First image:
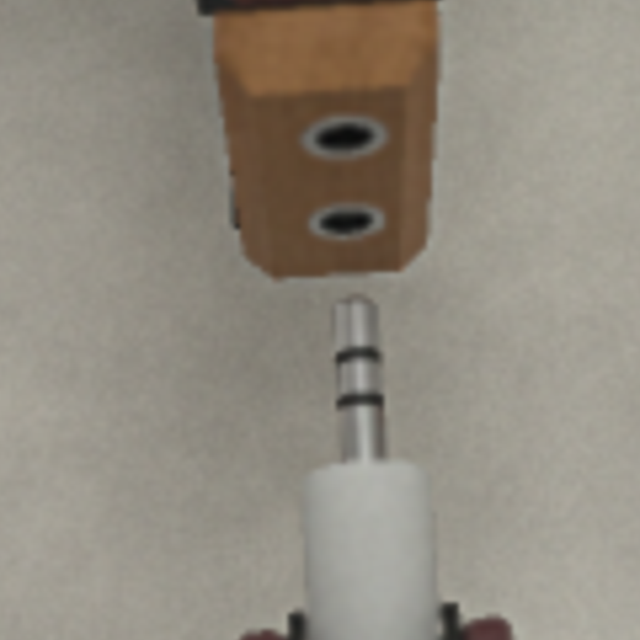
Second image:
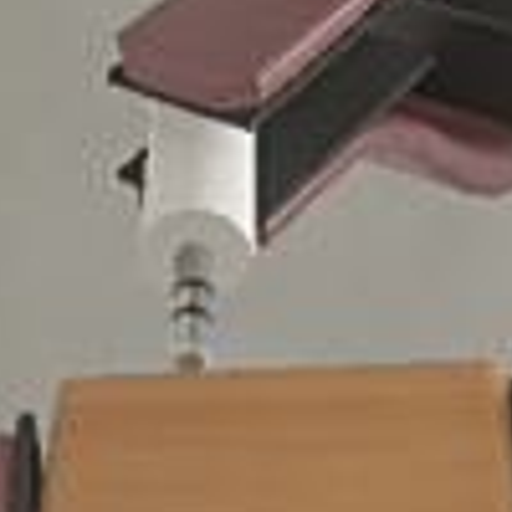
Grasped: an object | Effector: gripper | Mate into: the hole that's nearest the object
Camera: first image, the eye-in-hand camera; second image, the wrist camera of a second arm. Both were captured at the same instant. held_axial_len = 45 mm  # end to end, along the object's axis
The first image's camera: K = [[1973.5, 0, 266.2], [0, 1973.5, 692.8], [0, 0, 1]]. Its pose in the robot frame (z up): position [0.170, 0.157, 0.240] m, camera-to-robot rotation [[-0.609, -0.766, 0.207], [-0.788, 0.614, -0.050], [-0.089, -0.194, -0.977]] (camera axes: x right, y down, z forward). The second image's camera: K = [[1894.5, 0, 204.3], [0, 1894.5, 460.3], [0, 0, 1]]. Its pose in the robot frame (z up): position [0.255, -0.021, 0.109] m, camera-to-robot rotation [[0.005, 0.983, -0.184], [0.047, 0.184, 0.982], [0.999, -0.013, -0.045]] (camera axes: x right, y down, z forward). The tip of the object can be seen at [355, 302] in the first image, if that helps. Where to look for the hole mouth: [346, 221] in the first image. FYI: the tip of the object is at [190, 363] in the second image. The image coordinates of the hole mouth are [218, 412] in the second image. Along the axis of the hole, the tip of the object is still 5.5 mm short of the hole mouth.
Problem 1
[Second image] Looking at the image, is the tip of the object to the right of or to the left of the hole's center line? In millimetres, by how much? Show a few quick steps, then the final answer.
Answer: Tip at [190, 363], hole at [218, 412]
Gap along the axis ≈ 5.5 mm
Pushed straight in, it lands at [187, 410]
Its miss has a component of 30.4 px to the left
Scale that way ≈ 12.84 px/mm
Offset = 30.4 / 12.84 = 2.4 mm
Answer: 2.4 mm left
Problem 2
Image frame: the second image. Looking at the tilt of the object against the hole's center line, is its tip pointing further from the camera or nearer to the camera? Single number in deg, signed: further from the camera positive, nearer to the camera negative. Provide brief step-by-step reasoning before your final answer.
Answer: Tip at [190, 363]
30 mm back along its center line: [201, 146]
If it were straight, that would be at [201, 146]
The difference has a component of 0.0 px further from the camera
At about 9.1 px/mm, that's 0.0 / 9.1 = 0.0 mm
Its back end leans asin(0.0 / 30) = 0° that way
Answer: 0
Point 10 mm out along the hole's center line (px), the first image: [353, 348]
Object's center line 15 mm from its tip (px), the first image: [366, 494]
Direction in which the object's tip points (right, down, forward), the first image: [-0.05, -0.98, 0.20]
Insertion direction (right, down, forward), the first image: [-0.05, -0.98, 0.20]
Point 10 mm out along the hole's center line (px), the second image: [220, 329]
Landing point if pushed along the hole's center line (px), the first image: [351, 234]
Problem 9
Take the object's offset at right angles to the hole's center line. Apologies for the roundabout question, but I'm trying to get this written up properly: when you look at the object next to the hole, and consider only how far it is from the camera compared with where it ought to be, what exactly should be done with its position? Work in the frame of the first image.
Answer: Move it closer to the camera
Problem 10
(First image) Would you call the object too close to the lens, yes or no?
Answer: No
